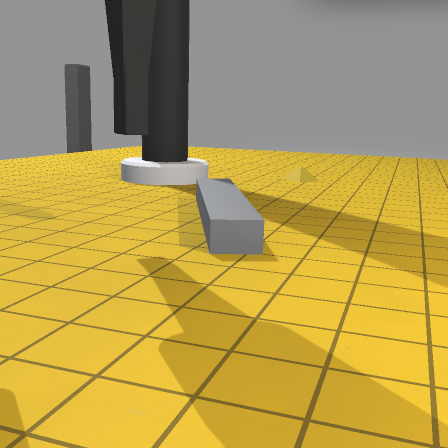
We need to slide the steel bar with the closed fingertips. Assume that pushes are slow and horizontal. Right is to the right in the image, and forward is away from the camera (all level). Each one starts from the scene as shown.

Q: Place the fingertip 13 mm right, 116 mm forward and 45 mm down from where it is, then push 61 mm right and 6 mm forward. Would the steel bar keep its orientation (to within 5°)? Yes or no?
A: No

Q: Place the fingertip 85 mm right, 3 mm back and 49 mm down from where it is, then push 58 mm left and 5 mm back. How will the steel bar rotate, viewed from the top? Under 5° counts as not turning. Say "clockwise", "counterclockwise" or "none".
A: clockwise

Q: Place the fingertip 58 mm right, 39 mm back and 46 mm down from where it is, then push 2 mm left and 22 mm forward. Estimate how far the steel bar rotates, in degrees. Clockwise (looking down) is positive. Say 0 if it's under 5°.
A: 0

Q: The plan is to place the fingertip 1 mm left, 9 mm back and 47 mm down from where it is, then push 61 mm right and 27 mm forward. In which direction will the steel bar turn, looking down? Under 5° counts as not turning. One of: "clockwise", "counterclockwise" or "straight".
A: counterclockwise

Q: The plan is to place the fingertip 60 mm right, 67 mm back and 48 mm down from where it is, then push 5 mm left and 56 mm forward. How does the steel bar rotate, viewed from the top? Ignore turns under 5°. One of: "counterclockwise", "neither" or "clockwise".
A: neither

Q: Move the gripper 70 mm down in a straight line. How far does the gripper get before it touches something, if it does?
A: About 58 mm

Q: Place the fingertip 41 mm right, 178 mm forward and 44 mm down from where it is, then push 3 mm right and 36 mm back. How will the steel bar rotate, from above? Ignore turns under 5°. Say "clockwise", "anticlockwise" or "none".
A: none

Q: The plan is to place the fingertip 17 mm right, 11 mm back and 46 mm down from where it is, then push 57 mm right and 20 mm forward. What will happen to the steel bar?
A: It slides, and turns counterclockwise by about 25° (seen from above).

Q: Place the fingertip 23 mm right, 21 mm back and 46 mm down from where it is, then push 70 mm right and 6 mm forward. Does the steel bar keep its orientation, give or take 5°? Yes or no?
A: No

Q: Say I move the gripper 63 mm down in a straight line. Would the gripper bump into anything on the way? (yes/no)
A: yes

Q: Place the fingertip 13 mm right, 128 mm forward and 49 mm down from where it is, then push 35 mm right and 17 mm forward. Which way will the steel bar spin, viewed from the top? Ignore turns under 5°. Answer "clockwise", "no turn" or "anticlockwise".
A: clockwise

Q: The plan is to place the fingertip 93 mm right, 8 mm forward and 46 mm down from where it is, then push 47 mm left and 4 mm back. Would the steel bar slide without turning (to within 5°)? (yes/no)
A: no

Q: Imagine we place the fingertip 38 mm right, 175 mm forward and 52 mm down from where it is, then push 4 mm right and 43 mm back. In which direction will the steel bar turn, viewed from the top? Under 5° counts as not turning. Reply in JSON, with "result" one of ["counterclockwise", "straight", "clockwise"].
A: {"result": "straight"}

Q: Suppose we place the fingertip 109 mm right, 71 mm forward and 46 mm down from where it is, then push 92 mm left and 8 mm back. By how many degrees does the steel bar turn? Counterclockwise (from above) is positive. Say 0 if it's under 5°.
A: 24

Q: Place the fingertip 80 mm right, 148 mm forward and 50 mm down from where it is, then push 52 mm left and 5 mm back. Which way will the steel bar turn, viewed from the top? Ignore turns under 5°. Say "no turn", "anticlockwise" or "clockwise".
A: anticlockwise
